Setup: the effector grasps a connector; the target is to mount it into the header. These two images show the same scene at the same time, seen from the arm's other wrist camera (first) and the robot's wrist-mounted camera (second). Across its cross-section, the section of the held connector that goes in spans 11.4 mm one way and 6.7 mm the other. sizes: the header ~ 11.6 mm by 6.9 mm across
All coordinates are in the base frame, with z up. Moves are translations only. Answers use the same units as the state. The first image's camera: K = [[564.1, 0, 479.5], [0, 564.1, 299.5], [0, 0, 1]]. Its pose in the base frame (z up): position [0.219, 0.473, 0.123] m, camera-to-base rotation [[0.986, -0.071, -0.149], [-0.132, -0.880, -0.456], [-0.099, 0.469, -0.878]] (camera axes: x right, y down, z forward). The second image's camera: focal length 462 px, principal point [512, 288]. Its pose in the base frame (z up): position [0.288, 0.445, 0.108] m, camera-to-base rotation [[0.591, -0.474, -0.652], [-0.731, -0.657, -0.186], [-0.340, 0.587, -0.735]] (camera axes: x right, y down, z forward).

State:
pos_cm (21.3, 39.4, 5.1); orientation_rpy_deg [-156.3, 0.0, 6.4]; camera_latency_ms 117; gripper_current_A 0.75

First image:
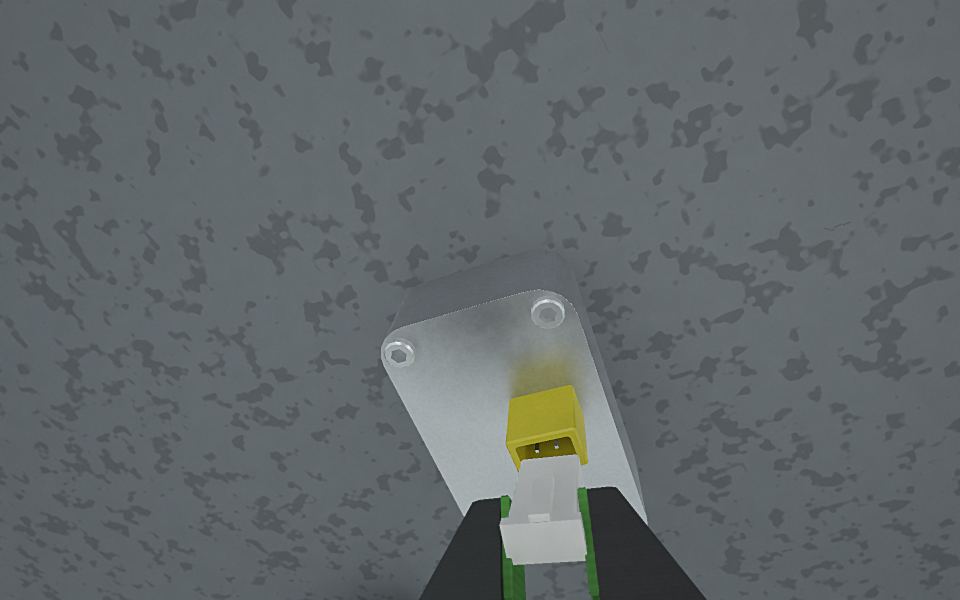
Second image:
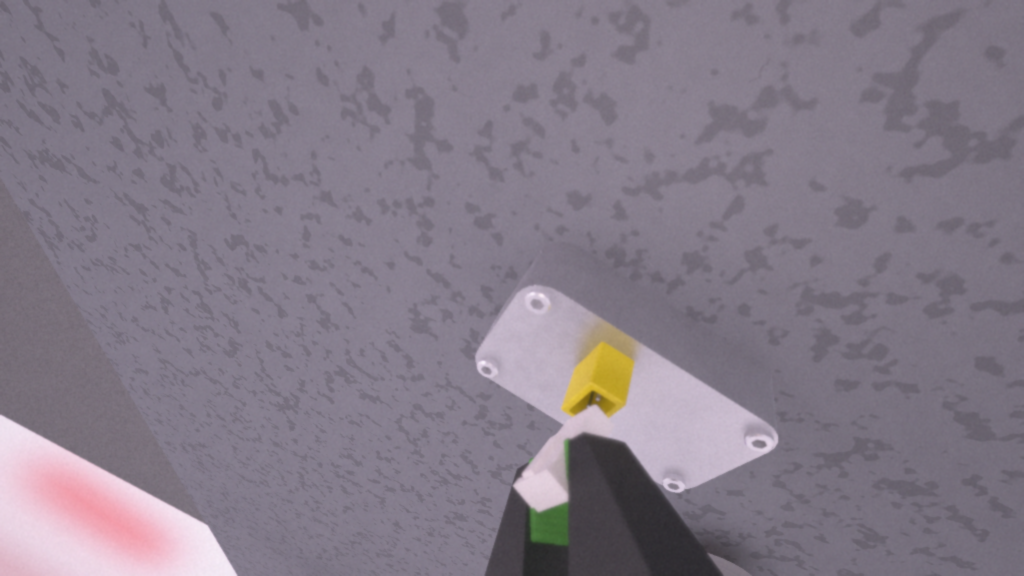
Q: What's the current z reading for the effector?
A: 5.1 cm
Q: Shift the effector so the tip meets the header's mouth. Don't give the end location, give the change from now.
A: (-0.1, 0.0, -0.5)
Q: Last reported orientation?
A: [-156.3, 0.0, 6.4]
